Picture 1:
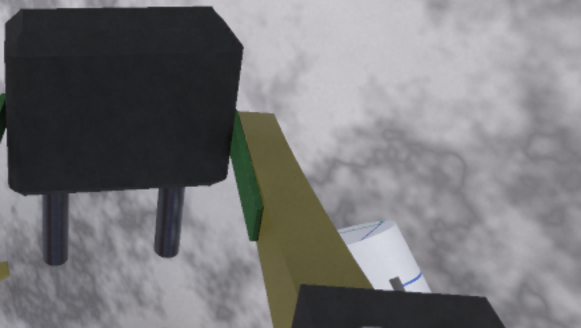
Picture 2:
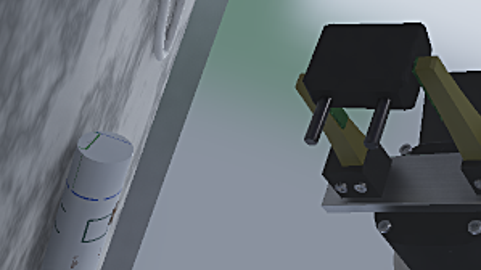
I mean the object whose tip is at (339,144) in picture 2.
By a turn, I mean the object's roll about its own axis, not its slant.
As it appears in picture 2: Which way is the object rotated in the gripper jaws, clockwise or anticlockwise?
Clockwise

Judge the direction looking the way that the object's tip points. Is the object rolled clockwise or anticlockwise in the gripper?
Anticlockwise

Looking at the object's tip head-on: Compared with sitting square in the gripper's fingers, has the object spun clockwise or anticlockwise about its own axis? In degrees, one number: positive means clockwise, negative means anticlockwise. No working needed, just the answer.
10.0

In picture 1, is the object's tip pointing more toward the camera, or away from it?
Away

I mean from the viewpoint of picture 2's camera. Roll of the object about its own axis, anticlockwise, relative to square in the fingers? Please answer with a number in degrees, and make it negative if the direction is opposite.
-10.0
